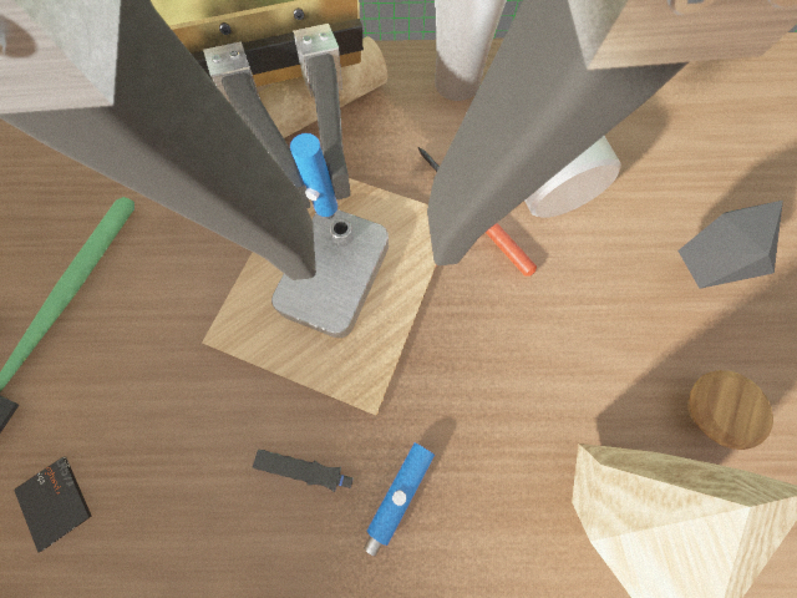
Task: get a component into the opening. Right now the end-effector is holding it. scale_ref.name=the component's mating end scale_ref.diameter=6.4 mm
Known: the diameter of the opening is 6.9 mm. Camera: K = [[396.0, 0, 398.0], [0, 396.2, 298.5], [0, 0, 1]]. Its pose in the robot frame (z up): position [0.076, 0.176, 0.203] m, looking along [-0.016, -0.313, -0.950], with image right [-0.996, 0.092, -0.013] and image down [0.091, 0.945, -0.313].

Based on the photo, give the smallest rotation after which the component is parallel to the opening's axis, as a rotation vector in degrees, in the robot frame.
[0, 0, 0]
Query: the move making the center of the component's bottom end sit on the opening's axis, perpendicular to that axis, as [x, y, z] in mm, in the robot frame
[-4.7, 5.2, 0.0]
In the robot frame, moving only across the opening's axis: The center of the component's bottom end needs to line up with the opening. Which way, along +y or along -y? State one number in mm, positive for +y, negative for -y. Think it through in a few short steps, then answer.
Move right ≈ 3.4 mm, along [-0.97, -0.24, 0.00]
Move to the far side ≈ -6.1 mm, along [0.24, -0.97, 0.00]
y: 3.4 × -0.24 + -6.1 × -0.97 = 5.1 mm
Final answer: 5.1
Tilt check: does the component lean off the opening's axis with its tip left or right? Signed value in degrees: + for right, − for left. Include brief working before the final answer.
Tip at [328, 213]
30 mm back along its center line: [315, 176]
If it were straight, that would be at [315, 176]
The difference has a component of 0.0 px left
At about 2.42 px/mm, that's 0.0 / 2.42 = 0.0 mm
Its tail end leans asin(0.0 / 30) = 0° that way
Final answer: 0
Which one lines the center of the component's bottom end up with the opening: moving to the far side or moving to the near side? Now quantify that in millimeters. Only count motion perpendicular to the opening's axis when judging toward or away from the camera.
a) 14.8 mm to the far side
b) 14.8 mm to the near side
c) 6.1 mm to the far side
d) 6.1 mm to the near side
d
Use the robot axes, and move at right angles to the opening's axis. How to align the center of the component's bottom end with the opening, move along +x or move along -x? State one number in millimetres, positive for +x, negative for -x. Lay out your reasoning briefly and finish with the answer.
Move right ≈ 3.4 mm, along [-0.97, -0.24, 0.00]
Move to the far side ≈ -6.1 mm, along [0.24, -0.97, 0.00]
x: 3.4 × -0.97 + -6.1 × 0.24 = -4.8 mm
Final answer: -4.8
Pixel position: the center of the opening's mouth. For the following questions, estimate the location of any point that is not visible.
[340, 228]
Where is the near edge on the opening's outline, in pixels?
[342, 233]
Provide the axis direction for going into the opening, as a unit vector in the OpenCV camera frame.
[0.01, 0.31, 0.95]
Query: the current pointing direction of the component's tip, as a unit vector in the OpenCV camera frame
[0.01, 0.31, 0.95]
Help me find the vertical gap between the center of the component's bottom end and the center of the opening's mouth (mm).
6.0
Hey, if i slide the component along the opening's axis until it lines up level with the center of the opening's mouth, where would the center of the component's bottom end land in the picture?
[330, 219]
